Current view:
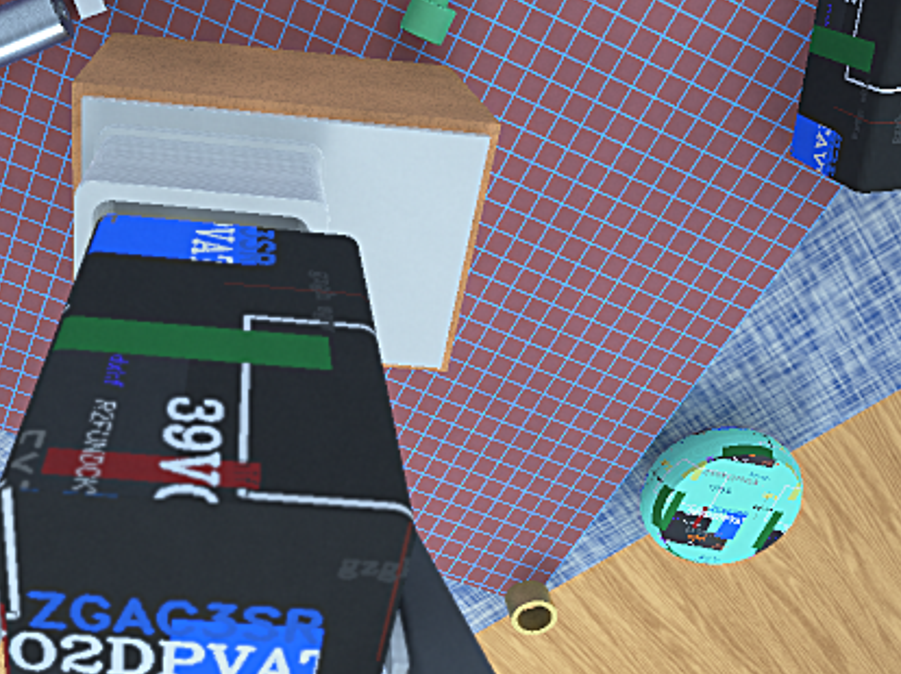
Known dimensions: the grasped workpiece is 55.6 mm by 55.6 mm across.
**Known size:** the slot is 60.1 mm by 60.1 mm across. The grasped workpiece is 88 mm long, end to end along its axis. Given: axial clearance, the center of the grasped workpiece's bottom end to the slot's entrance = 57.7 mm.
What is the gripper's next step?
Swing the grasped workpiece's rear end 3.7° toward the viewer, pivoting on its tip. Shift the grasped workpiece 7 mm to the left and 20 mm away from the viewer. Then slide it straight in.
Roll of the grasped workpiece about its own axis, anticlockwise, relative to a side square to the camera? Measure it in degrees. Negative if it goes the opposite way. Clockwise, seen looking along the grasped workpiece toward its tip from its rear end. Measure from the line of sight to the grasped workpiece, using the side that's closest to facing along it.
-0.2
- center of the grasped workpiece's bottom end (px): (219, 338)
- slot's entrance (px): (196, 308)
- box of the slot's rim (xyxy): [90, 198, 312, 405]
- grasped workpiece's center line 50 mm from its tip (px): (209, 481)
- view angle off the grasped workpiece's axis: 30.7°
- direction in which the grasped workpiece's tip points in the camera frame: [0.00, -0.54, 0.84]
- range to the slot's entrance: 27.0 cm
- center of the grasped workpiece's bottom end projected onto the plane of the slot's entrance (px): (227, 245)
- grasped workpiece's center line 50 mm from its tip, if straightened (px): (209, 466)
